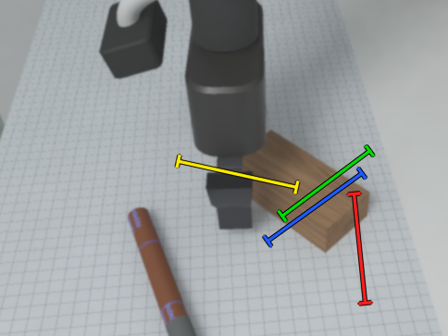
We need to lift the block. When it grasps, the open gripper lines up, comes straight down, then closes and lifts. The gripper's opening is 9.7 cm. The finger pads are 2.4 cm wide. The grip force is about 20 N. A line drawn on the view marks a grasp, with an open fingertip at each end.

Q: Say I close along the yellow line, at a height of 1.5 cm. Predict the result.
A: A finger hits the block on the way in.
